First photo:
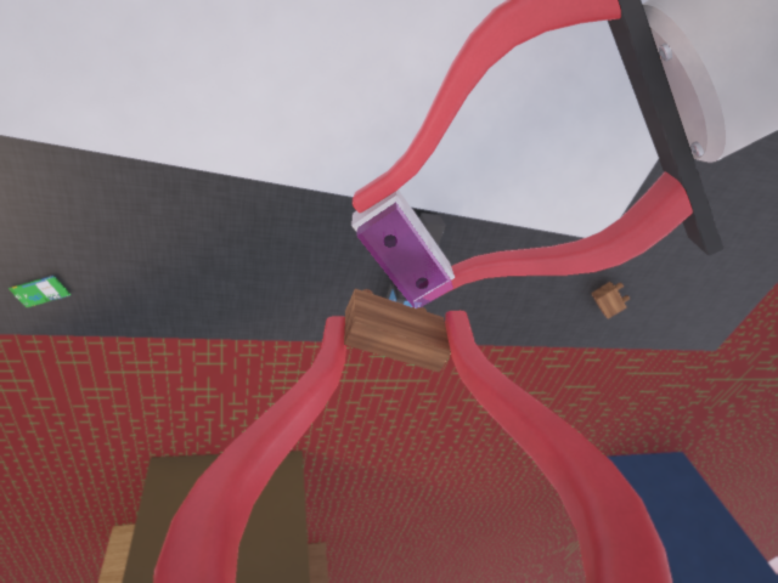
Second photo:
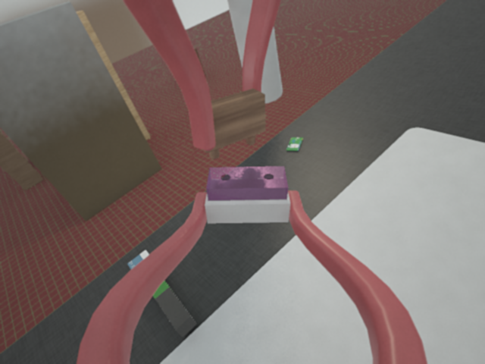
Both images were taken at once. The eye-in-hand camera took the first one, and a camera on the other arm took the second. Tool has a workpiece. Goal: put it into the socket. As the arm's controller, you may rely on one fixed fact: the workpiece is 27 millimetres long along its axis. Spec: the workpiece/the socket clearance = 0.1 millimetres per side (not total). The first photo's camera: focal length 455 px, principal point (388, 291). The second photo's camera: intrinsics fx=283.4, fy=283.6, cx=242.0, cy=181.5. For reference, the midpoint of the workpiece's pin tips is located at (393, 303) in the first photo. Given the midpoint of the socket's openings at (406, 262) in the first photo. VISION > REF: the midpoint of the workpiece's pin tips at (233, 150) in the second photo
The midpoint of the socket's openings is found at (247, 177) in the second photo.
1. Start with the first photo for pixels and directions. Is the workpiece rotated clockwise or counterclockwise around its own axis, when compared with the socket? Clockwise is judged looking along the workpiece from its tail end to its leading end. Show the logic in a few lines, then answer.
Across its leading end, its midline runs from (360, 292) to (425, 313)
Matched to the socket, that would run from (372, 278) to (412, 326)
So it's rolled about 33° counterclockwise
So: Counterclockwise
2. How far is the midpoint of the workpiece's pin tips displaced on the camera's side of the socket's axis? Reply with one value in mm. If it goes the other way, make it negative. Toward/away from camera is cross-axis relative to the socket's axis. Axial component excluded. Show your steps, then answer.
The first photo: leading end at (393, 303), socket at (406, 262)
The second photo: leading end at (233, 150), socket at (247, 177)
Let g be the gap along the axis, d the offset away from the first photo's camera, and s the offset to the right in the first photo
s ≈ -6.8 mm
In the first photo it looks 14.2 mm out along the axis: 0.45 g + 0.89 d + 0.04 s = 14.2
In the second photo it looks 14.3 mm out along the axis: 0.8 g + 0.28 d - 0.53 s = 14.3
Solving: g = 9.3 mm, d = 11.5 mm
So: -11.5
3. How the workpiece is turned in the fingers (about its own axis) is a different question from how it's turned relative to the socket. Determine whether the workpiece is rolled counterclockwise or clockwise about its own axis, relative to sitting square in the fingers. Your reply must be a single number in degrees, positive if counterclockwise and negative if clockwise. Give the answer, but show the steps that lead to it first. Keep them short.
Across its leading end, its midline runs from (360, 292) to (425, 313)
Square in the fingers, that would run from (357, 305) to (429, 300)
So it's rolled about 26° clockwise
So: -26
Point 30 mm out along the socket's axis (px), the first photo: (413, 303)
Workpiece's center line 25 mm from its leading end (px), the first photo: (398, 344)
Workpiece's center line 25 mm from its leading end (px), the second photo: (229, 104)
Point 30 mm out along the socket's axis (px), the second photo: (246, 123)
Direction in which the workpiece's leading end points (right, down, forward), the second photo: [0.06, 0.78, 0.62]
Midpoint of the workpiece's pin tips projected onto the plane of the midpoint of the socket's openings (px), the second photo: (234, 164)
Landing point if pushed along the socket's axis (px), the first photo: (392, 290)
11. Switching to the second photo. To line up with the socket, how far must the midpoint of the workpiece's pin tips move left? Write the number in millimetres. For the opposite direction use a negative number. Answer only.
-6.7
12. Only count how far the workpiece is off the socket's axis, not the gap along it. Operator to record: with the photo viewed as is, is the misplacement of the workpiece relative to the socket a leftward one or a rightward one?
Leftward
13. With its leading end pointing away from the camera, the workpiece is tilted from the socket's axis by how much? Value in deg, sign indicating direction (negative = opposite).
0
